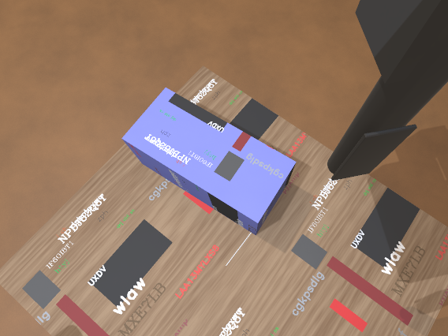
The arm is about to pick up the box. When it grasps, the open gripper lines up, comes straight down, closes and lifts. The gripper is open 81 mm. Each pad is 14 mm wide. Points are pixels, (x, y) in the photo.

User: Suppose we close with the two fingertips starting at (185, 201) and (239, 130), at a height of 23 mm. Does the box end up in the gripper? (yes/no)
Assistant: yes
